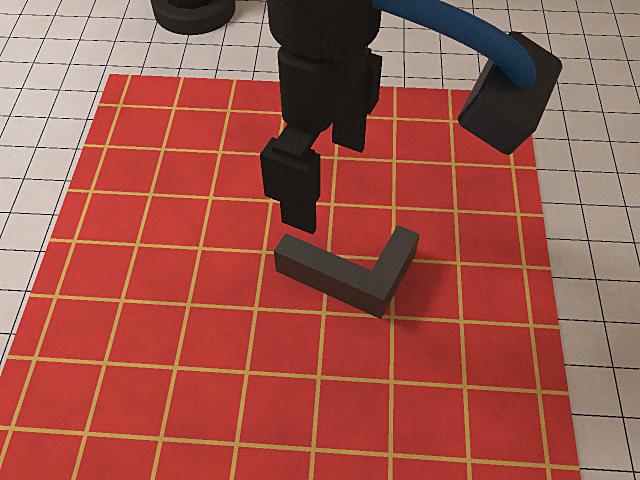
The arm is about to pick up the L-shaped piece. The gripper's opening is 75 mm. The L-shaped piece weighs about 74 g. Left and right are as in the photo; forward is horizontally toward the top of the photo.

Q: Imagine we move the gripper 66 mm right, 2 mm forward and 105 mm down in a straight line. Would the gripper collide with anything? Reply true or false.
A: true
